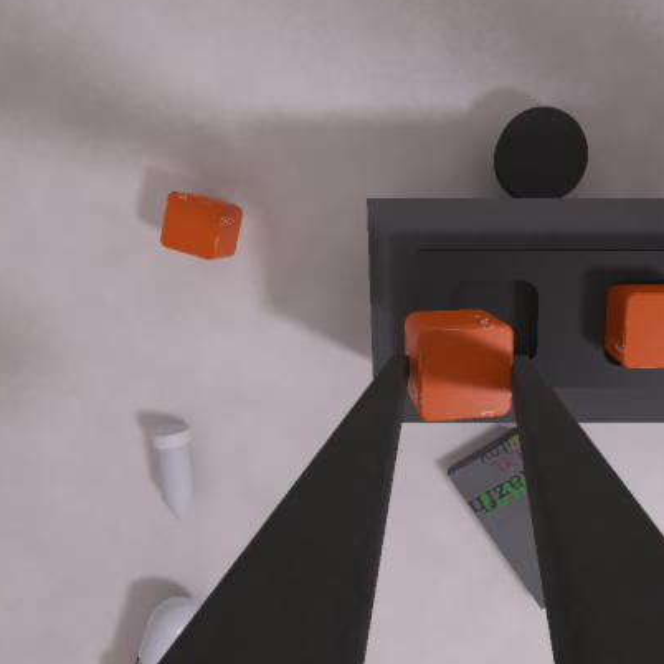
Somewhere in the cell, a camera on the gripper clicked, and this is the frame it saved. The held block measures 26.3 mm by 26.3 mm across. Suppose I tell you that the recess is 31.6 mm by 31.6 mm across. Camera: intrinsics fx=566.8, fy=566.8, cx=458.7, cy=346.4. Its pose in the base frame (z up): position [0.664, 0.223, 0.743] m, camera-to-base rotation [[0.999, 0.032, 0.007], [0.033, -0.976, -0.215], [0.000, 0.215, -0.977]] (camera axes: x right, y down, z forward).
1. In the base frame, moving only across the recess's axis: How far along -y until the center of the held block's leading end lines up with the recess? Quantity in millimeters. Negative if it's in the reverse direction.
-3.8
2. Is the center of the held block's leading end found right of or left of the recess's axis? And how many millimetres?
left, 16.5 mm
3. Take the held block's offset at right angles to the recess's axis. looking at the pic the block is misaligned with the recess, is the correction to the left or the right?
to the right
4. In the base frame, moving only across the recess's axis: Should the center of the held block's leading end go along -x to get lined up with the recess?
no
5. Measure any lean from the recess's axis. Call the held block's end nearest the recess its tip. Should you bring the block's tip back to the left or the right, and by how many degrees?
The right, 13.3°
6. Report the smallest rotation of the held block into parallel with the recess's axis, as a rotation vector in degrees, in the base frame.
[-1, -13, 0]
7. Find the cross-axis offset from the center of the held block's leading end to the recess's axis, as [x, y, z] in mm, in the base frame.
[16.3, 3.8, 0.0]
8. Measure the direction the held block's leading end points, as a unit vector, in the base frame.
[-0.23, 0.01, -0.97]
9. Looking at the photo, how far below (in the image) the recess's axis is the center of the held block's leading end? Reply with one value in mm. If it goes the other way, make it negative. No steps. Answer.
3.3
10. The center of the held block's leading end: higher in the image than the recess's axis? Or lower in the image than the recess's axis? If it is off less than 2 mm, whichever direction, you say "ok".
lower
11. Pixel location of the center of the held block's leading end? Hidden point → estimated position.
[447, 351]
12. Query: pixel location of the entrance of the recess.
[494, 323]
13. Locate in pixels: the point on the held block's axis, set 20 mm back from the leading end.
[462, 368]
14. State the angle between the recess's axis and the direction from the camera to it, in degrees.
10.7°
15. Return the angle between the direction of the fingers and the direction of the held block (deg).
17.2°
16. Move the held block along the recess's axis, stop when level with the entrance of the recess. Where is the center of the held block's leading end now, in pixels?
[449, 332]
